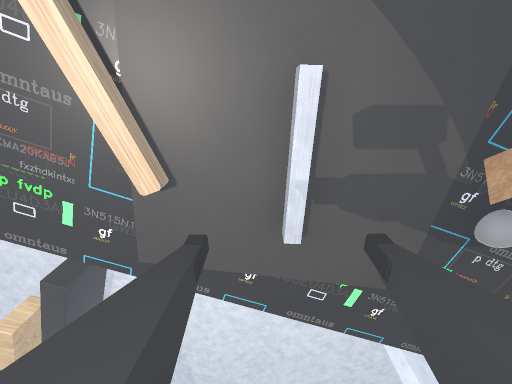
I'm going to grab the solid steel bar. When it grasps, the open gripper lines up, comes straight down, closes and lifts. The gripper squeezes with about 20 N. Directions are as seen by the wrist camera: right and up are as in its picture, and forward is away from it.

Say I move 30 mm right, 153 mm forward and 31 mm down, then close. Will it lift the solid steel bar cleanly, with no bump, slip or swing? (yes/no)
no

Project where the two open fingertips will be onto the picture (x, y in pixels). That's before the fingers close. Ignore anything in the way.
(265, 239) and (324, 239)

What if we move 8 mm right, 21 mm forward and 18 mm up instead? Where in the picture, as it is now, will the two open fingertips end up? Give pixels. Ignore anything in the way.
(234, 196) and (360, 195)

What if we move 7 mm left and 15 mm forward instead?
(200, 235) and (334, 234)
